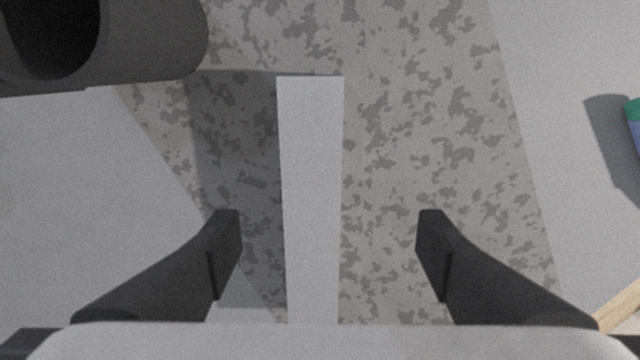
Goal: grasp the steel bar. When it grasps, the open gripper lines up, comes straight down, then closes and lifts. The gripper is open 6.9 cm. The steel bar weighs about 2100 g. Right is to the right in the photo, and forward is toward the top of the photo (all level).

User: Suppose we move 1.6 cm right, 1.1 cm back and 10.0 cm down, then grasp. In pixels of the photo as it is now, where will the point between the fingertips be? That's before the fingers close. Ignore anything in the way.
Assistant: (349, 173)

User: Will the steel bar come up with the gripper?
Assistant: No.
